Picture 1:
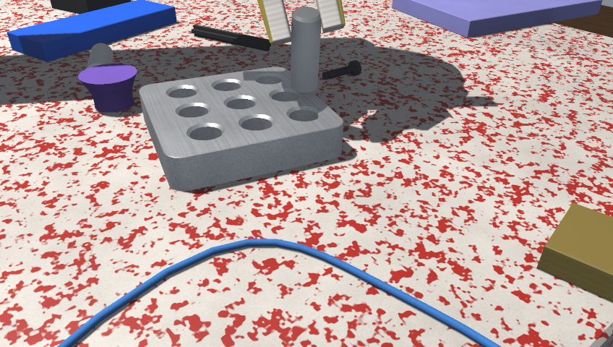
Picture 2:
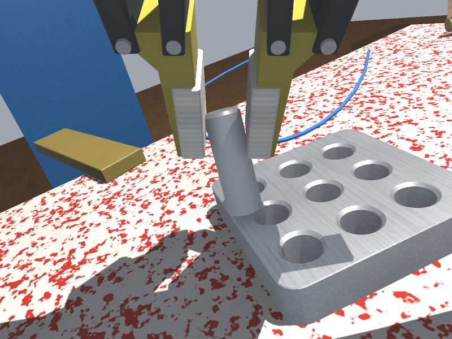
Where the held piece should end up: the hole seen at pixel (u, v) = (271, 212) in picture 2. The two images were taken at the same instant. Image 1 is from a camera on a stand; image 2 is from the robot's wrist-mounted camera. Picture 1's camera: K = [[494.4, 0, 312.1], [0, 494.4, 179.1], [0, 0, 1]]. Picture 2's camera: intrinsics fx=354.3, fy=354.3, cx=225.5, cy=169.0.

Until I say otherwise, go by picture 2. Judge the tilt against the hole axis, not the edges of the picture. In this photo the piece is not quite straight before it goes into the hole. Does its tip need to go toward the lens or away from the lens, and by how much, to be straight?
Away from the lens, 12°
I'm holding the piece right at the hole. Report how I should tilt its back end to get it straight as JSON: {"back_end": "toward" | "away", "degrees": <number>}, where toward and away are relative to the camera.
{"back_end": "toward", "degrees": 12}
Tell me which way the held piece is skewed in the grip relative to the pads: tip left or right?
Right
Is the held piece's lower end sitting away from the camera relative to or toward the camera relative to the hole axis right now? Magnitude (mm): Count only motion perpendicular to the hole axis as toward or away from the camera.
Toward, 0.6 mm
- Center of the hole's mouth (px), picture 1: (285, 94)
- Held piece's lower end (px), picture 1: (303, 87)
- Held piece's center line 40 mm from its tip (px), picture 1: (306, 25)
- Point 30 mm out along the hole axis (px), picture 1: (284, 45)
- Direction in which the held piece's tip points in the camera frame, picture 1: [-0.05, 0.70, 0.72]
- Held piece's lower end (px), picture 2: (245, 211)
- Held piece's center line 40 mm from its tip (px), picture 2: (225, 127)
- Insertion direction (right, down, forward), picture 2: [0.24, 0.85, 0.46]
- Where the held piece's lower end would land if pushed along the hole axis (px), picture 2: (247, 218)
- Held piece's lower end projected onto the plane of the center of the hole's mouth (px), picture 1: (303, 93)
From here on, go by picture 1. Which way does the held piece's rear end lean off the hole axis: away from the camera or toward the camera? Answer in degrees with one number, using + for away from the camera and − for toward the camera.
-12
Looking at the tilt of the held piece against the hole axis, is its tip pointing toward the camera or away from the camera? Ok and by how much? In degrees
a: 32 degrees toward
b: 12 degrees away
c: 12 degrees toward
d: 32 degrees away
b
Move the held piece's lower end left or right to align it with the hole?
Left
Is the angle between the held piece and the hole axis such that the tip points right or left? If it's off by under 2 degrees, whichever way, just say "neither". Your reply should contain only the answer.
neither
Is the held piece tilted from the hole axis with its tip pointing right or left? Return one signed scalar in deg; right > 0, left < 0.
-1
